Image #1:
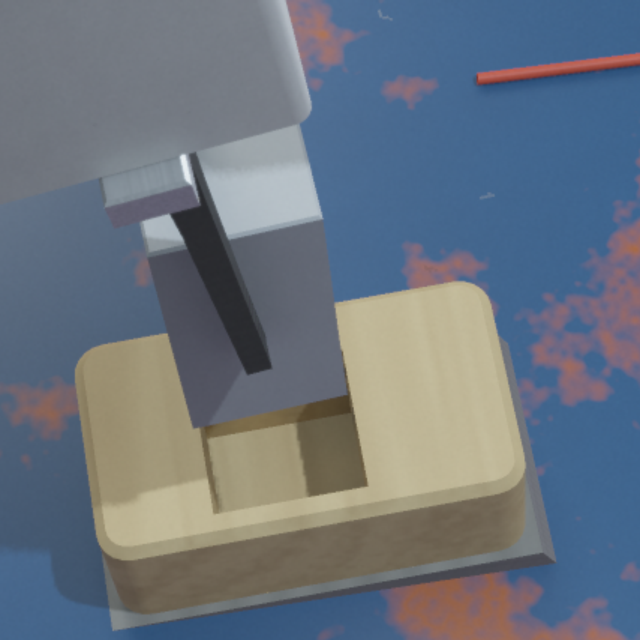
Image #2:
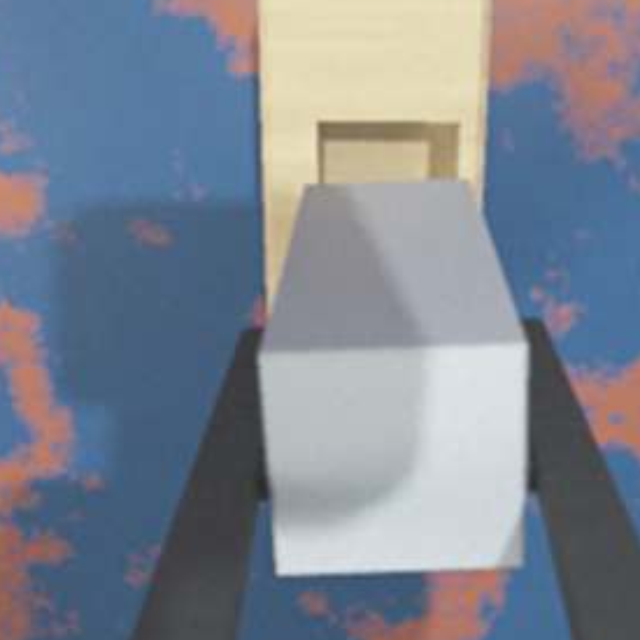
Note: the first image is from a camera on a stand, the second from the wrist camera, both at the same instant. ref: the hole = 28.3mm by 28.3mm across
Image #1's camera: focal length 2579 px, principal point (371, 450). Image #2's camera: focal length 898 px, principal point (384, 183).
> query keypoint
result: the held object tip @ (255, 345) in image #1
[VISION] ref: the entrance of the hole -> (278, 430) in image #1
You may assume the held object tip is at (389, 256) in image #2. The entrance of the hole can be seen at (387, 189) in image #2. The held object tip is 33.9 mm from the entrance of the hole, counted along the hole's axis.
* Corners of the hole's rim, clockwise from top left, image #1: (191, 376), (342, 349), (368, 486), (213, 514)
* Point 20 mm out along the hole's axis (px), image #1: (268, 381)
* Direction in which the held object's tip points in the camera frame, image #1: [0.05, 0.43, 0.90]
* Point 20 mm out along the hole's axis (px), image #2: (388, 222)
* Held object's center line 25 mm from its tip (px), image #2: (392, 322)
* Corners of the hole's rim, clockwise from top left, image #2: (316, 120), (460, 121), (455, 255), (318, 253)
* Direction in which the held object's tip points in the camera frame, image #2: [-0.01, -0.29, 0.96]
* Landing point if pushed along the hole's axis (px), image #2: (387, 194)
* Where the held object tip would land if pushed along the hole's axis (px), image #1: (272, 431)

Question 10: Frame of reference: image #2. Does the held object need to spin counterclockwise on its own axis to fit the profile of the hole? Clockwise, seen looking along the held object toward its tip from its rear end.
No

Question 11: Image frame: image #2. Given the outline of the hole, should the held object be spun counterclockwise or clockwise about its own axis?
Clockwise

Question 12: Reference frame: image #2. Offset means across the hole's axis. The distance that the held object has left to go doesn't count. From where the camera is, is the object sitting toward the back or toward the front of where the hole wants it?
back

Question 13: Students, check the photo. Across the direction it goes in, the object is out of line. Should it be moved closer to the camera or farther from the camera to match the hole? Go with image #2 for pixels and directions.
Closer
